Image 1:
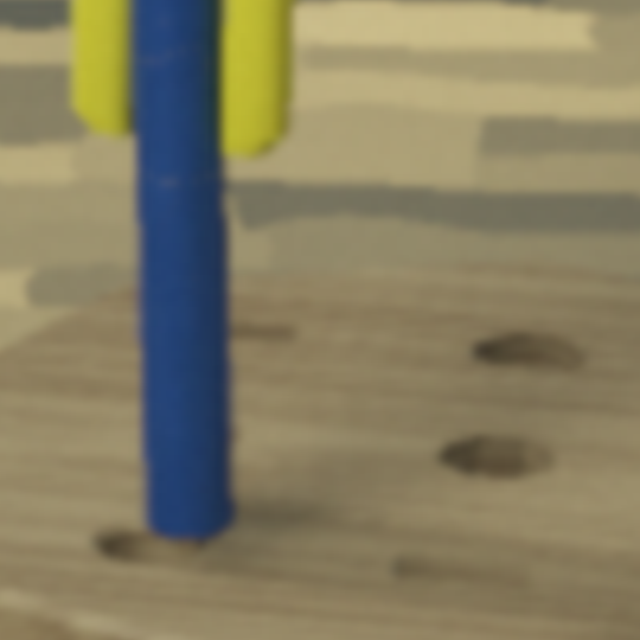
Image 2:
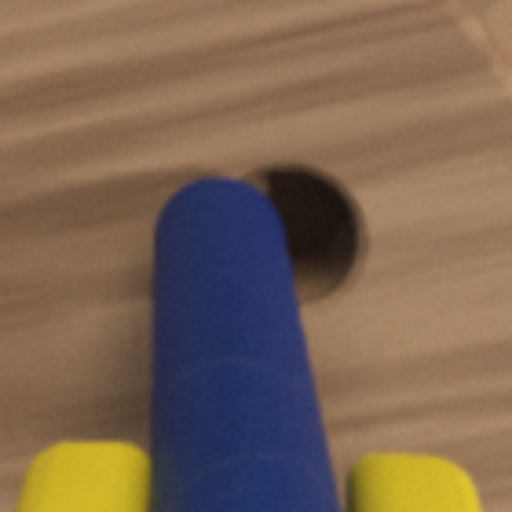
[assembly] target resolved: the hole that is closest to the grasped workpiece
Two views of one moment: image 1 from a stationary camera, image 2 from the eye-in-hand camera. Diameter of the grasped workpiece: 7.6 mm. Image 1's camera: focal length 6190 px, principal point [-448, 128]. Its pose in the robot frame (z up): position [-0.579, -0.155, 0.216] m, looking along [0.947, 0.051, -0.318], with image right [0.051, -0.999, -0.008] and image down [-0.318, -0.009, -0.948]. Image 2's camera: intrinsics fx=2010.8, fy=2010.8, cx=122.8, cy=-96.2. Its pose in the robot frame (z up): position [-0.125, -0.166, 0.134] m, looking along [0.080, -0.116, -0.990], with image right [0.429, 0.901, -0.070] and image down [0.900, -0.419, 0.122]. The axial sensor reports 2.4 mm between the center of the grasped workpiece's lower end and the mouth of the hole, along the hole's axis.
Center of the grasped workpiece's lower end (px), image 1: [190, 528]
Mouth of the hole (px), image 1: [148, 542]
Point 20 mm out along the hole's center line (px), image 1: [153, 320]
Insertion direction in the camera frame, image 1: [0.01, 0.95, 0.32]
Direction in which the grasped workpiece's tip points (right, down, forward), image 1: [0.05, 0.95, 0.30]
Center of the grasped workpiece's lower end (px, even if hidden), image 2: [217, 236]
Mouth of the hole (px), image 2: [287, 241]
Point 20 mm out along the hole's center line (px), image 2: [291, 355]
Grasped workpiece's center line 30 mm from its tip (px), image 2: [236, 429]
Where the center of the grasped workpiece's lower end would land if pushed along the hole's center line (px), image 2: [218, 225]
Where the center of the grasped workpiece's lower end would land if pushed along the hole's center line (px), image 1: [189, 554]

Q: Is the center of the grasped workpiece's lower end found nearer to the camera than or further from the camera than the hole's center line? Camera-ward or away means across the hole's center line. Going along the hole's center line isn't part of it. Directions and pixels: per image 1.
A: Nearer

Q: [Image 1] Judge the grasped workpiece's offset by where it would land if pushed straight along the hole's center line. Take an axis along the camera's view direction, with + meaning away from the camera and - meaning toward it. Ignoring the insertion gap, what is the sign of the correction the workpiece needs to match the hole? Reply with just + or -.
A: +

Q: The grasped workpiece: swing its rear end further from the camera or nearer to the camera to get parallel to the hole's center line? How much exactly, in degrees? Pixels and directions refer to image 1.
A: Nearer, 1 degree

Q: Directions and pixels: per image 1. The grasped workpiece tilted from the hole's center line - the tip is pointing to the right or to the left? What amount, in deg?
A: Right, 3 degrees

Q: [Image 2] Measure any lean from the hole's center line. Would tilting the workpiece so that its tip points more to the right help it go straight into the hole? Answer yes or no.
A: yes

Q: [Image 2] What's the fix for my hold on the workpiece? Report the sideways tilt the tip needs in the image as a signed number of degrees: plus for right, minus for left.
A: 3°
